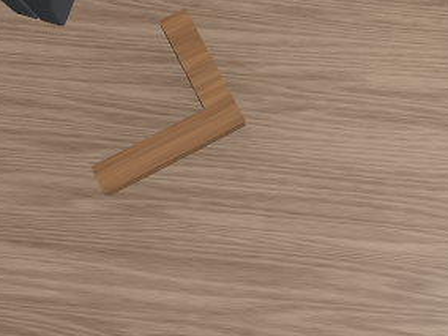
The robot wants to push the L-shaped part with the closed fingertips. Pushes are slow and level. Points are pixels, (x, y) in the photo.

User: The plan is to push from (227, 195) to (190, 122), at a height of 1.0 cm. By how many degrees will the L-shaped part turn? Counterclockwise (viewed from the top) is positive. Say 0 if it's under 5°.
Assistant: 0
